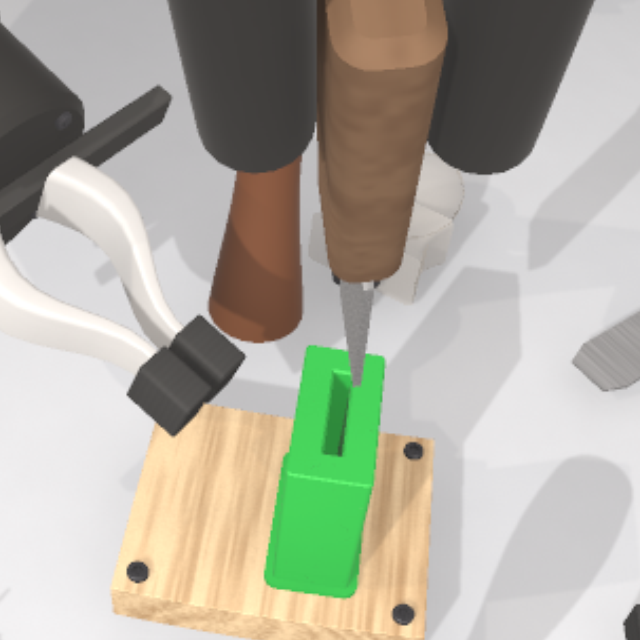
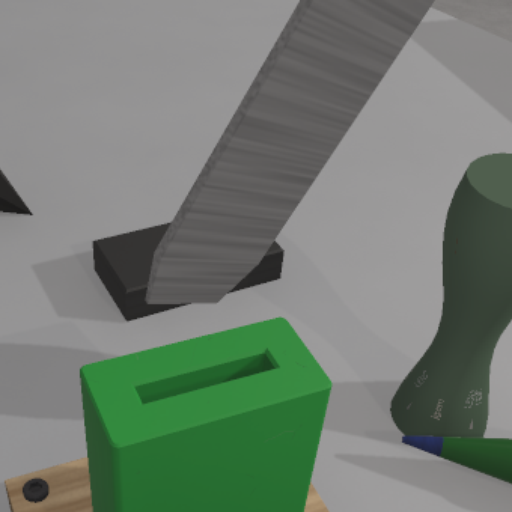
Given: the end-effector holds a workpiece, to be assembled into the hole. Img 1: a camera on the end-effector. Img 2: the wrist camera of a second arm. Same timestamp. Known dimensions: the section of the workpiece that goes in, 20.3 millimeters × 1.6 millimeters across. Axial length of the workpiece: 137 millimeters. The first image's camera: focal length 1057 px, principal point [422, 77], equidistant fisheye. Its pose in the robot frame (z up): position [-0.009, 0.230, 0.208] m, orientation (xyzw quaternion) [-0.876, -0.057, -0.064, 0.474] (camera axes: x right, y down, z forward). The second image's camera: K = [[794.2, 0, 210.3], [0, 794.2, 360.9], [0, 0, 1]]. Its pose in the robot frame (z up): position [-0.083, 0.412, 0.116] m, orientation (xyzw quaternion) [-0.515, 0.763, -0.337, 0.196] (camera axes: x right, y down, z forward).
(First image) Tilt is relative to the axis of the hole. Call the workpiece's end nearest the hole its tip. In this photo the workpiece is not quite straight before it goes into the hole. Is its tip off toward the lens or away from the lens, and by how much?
Away from the lens, 27.9°

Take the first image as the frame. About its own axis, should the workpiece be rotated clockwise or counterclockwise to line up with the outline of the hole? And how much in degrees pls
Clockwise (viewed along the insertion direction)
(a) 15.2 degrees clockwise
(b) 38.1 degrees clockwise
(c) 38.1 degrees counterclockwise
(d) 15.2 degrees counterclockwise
a

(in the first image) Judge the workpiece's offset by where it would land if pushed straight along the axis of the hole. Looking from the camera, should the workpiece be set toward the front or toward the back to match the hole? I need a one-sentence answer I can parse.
It should be set toward the front.

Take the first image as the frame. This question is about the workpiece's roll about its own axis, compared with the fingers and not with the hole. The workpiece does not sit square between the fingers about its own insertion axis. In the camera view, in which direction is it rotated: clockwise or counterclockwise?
Counterclockwise

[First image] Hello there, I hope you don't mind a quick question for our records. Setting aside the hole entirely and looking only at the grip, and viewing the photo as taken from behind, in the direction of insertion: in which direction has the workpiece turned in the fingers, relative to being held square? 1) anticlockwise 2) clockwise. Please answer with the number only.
1

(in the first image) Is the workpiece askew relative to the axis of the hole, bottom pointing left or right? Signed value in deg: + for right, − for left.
1.4

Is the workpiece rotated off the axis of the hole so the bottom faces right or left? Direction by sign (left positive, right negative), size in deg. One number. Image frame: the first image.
-1.4
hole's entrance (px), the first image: [338, 411]
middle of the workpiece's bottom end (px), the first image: [349, 347]
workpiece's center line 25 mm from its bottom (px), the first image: [351, 314]
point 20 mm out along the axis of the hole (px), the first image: [349, 352]
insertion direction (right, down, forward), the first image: [-0.17, 0.82, 0.54]
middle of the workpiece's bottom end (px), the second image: [182, 301]
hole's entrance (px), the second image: [206, 375]
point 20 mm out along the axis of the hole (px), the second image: [212, 275]
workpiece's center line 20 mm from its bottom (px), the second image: [254, 186]
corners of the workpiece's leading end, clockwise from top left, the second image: [145, 300], [214, 299], [217, 303], [148, 304]
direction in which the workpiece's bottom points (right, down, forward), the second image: [-0.49, 0.72, 0.50]
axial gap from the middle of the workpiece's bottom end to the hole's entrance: 16.4 mm
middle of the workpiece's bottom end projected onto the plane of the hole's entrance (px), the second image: [180, 382]
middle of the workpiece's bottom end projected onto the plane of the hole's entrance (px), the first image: [340, 396]
